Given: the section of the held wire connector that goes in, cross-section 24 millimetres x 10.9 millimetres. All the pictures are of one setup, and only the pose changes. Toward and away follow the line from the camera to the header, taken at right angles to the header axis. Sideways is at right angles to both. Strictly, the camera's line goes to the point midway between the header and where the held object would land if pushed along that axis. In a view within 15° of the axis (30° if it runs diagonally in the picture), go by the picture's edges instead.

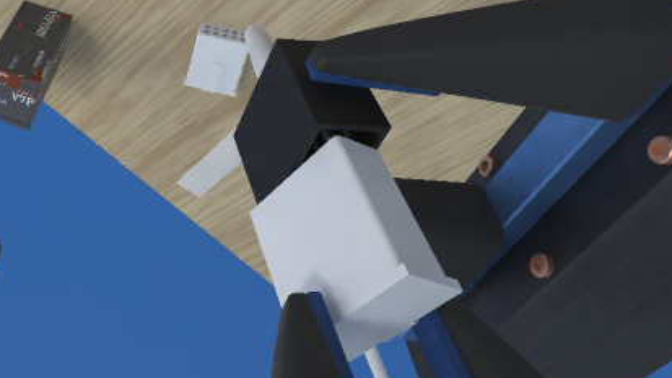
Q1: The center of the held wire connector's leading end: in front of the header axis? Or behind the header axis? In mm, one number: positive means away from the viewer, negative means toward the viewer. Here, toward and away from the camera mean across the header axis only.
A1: +0.3
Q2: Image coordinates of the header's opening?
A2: (323, 177)
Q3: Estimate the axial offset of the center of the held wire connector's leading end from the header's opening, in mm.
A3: 0.2

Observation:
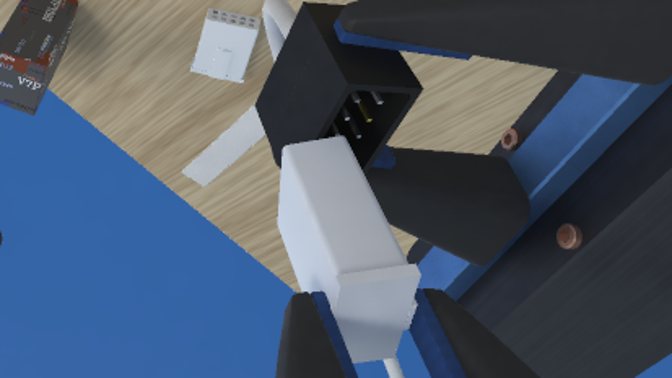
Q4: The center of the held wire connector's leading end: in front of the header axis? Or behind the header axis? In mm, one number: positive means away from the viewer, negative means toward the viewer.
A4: +3.5
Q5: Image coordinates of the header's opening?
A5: (351, 141)
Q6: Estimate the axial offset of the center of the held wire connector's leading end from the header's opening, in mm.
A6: 2.7

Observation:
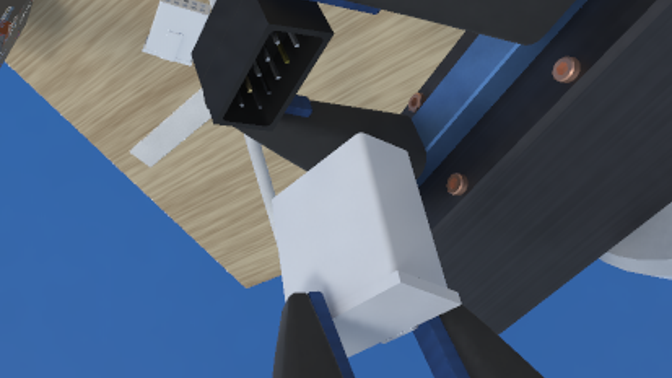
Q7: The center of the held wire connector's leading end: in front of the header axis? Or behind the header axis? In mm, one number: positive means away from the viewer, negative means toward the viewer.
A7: +6.3
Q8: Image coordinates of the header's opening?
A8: (270, 81)
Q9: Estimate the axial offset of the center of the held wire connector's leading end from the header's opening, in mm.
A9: 22.9

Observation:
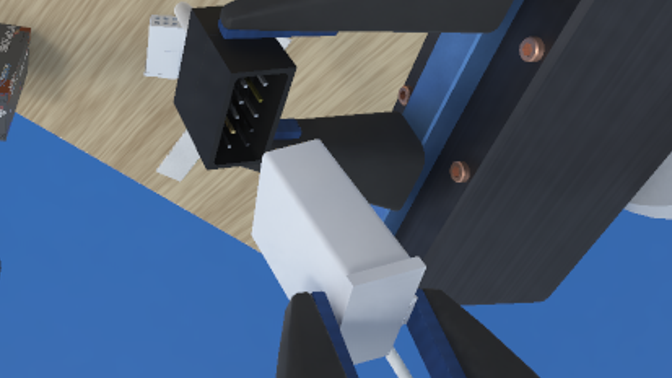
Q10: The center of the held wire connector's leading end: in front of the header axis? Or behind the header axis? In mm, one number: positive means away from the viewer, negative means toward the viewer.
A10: -2.4
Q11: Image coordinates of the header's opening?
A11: (249, 121)
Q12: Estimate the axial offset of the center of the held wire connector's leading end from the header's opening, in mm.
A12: 20.9

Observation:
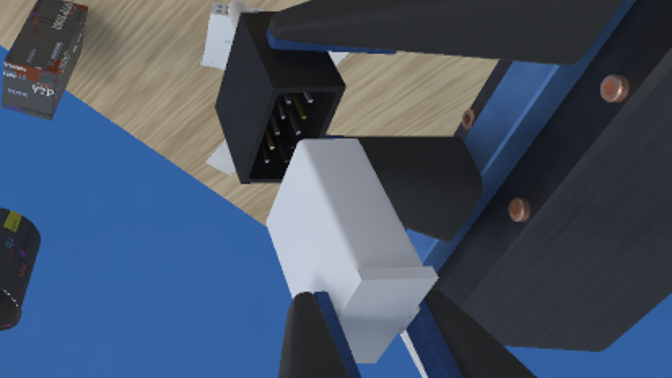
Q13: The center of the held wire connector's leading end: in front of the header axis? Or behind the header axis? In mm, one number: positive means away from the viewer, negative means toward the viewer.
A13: 0.0
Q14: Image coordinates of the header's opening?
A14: (290, 138)
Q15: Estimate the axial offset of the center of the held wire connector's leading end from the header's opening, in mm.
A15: 11.8

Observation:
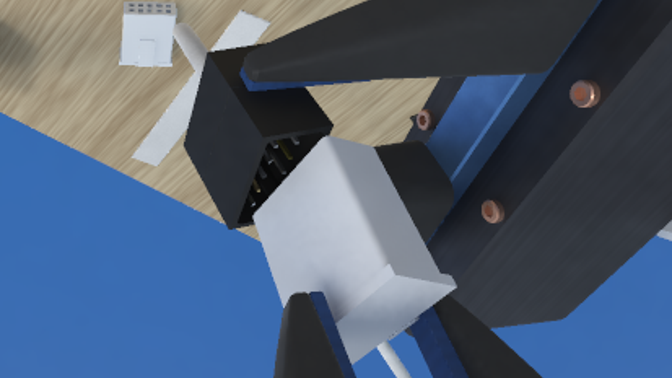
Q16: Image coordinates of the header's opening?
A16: (278, 180)
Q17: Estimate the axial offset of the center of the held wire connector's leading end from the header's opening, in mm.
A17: 2.6

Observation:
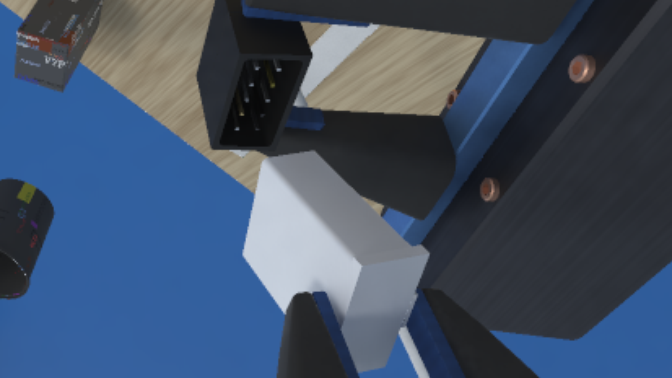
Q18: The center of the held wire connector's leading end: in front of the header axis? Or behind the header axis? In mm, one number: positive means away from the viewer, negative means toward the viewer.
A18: +7.1
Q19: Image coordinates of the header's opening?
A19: (258, 105)
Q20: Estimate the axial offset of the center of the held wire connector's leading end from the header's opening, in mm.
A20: 19.8

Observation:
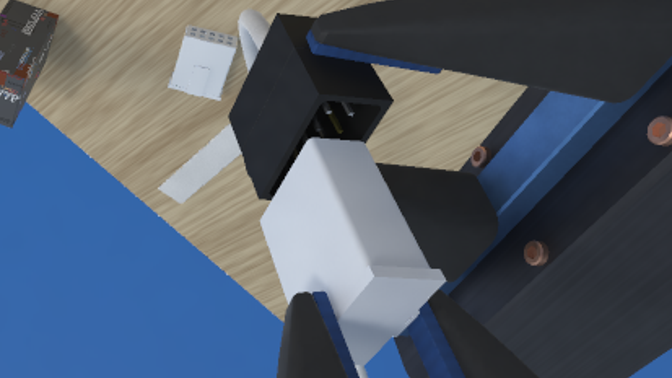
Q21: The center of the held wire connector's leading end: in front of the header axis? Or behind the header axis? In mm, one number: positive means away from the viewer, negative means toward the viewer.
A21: +5.3
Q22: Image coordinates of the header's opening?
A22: (322, 153)
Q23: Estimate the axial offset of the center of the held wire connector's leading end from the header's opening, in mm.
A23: 1.2
